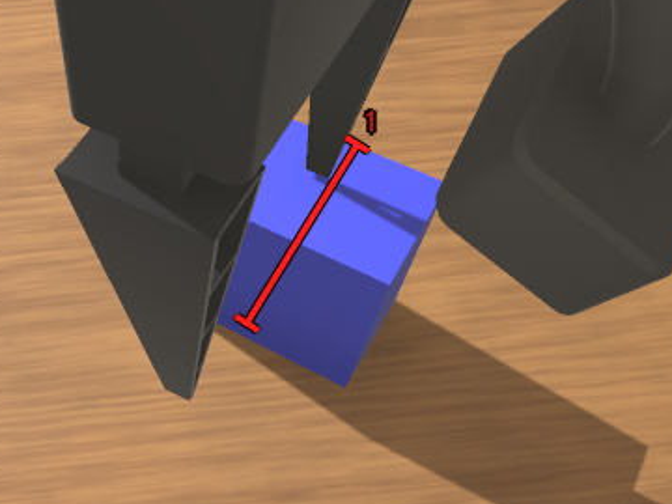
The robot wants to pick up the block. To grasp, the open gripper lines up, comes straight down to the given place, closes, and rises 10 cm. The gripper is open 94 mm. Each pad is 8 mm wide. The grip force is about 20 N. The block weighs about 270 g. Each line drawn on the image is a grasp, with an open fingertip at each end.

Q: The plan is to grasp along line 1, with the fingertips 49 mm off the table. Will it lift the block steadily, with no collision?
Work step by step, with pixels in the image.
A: Open fingertips: (246, 323) and (357, 144)
Way in: clear.
The fingers overlap it by 22 mm from their tips.
Width at the pads: 48 mm
Once gripped, the pads press on it head-on.
Weight: about 270 g
Center of mass: (288, 245), 5 mm horizontally from the middle of where it's gripped
The pads can hold that.
Answer: Yes
